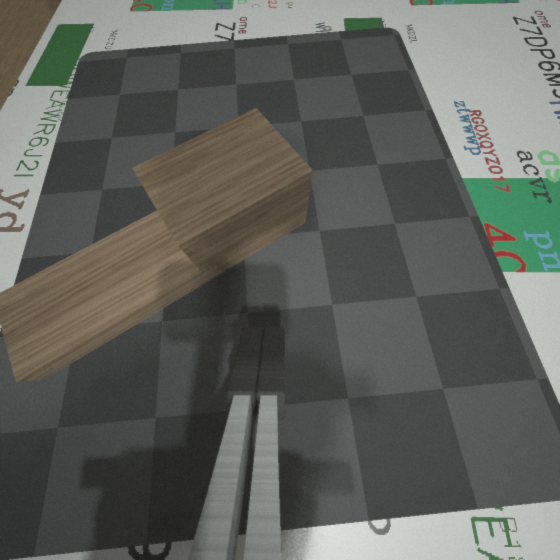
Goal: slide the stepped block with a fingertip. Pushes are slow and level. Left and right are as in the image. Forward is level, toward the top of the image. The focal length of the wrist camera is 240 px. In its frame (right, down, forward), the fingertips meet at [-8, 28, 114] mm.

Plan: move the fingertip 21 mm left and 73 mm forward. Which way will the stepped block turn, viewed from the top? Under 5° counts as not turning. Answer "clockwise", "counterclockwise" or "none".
counterclockwise

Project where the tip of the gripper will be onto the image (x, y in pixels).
[229, 210]

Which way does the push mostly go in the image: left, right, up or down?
up
